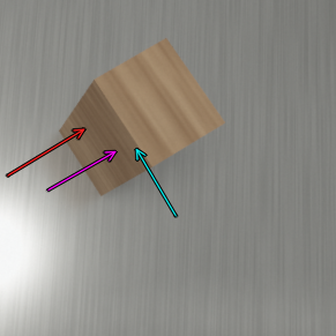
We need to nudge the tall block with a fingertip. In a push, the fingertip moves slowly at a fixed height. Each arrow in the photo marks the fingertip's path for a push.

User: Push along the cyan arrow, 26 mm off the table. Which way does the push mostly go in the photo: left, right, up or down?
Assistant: up

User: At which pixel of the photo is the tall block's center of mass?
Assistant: [129, 127]

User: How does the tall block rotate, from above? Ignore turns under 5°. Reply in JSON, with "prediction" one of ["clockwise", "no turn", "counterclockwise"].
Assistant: {"prediction": "no turn"}
